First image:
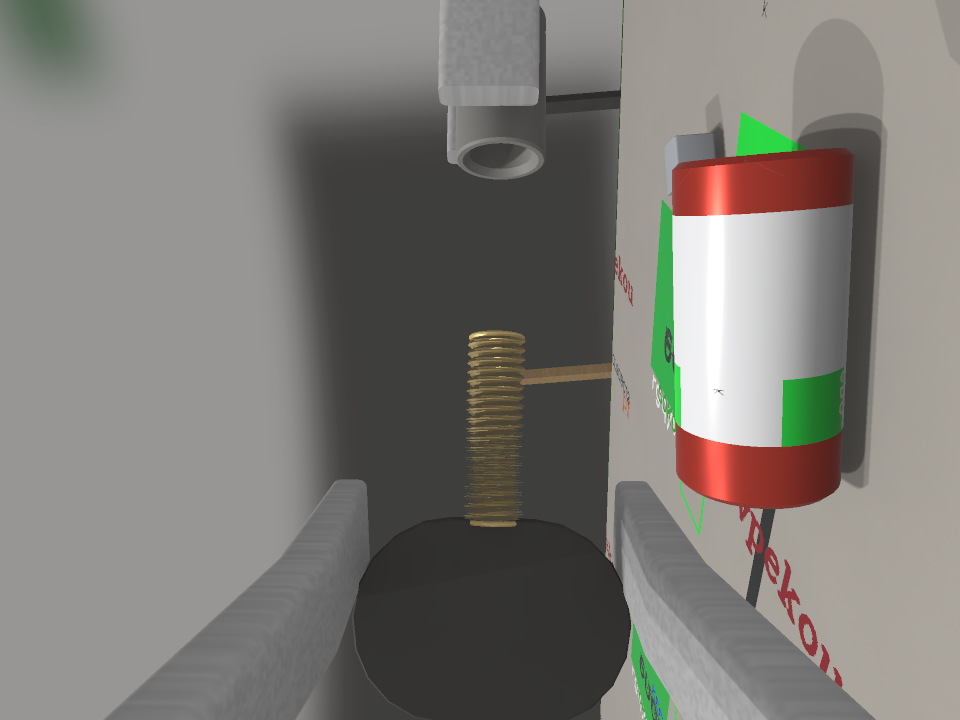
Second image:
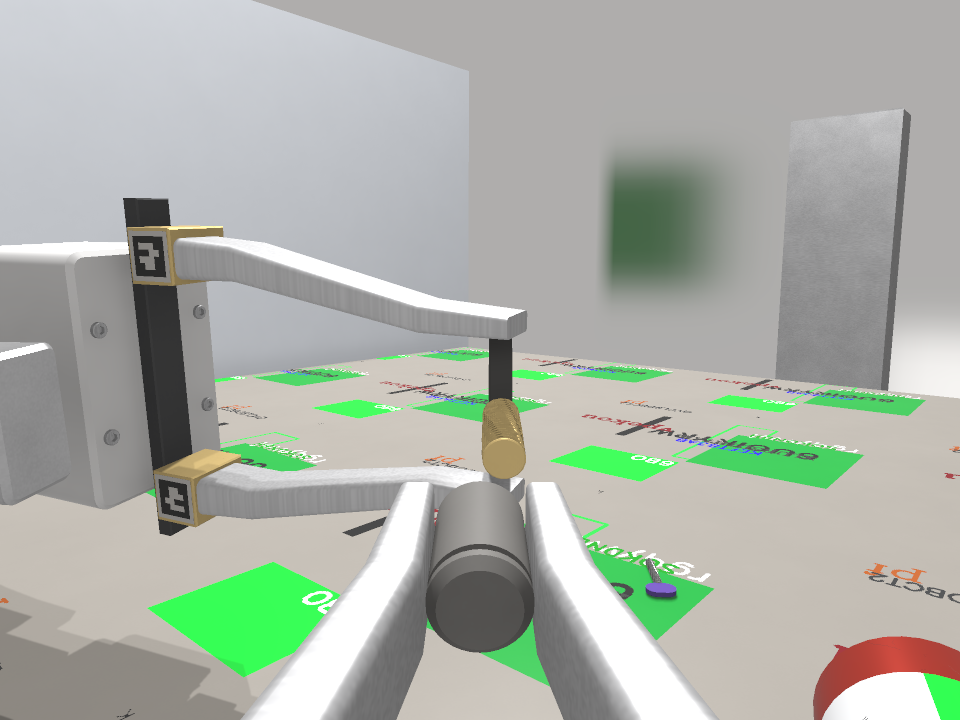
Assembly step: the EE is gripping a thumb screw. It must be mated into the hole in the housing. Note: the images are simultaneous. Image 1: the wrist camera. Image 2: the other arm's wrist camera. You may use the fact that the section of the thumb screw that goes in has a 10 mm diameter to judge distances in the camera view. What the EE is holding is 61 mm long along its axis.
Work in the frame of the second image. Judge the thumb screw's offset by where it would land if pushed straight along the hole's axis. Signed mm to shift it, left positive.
5.3 mm
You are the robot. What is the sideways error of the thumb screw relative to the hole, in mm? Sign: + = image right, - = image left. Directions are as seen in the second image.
+5.3 mm
